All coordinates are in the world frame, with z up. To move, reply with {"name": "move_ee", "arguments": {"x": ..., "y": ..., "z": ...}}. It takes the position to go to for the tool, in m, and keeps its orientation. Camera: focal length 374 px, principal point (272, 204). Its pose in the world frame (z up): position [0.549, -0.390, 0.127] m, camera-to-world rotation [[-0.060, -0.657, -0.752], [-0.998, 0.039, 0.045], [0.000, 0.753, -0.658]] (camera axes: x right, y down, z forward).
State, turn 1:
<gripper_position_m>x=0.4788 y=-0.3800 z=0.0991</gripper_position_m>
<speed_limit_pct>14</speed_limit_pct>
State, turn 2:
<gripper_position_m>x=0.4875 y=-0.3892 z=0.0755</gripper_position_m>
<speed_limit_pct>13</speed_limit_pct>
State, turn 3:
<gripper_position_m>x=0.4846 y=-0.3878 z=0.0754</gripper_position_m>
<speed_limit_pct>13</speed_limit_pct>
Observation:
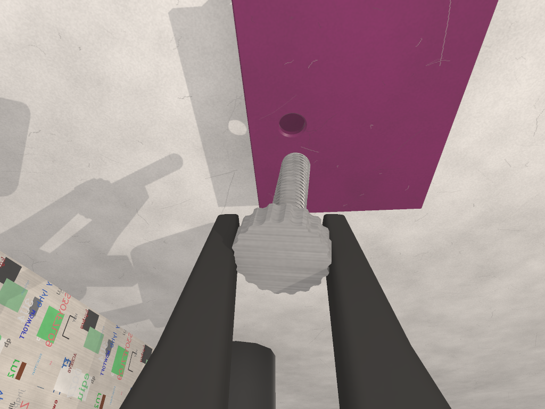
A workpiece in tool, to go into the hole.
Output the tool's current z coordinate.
0.0754

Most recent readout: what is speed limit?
13%

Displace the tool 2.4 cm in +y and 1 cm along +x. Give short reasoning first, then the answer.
Now at x=0.4846 y=-0.3878 z=0.0754
Move by x=0.0100 y=0.0240 z=0.0000
x: 0.4846 + 0.0100 = 0.4946
y: -0.3878 + 0.0240 = -0.3638
z: 0.0754 + 0.0000 = 0.0754
=> {"name": "move_ee", "arguments": {"x": 0.4946, "y": -0.3638, "z": 0.0754}}
